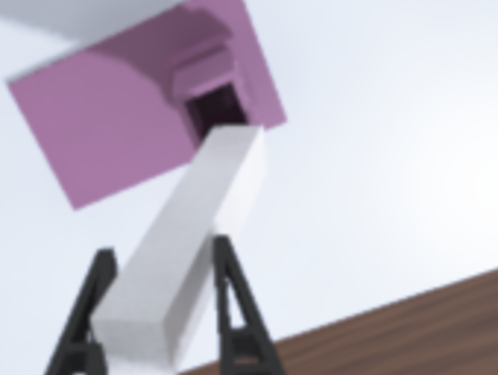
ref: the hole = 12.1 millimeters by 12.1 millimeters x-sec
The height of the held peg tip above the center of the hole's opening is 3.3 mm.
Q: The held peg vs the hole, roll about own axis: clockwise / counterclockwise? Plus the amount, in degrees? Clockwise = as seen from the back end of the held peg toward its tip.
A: clockwise, 16 deg

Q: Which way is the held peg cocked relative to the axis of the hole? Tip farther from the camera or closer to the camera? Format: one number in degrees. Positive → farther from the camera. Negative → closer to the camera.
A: -4

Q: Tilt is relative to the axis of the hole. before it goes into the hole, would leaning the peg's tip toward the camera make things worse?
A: yes

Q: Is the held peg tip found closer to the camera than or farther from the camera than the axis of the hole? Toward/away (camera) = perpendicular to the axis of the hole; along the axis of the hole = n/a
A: farther

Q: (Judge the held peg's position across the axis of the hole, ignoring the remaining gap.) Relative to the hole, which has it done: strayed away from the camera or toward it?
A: away

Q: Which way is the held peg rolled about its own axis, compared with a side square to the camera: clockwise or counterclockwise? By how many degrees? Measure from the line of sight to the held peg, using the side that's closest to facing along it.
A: counterclockwise, 32 deg

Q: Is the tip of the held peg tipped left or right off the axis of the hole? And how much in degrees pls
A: right, 17 deg
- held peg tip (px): (240, 149)
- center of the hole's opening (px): (217, 115)
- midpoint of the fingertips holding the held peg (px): (164, 251)
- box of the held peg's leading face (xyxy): [214, 125, 266, 172]
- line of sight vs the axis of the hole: 14 deg
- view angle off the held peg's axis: 26 deg
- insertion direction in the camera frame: [0.01, -0.47, 0.88]
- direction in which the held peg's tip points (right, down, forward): [0.28, -0.57, 0.78]
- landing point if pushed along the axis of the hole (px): (239, 145)
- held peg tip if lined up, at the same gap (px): (217, 119)
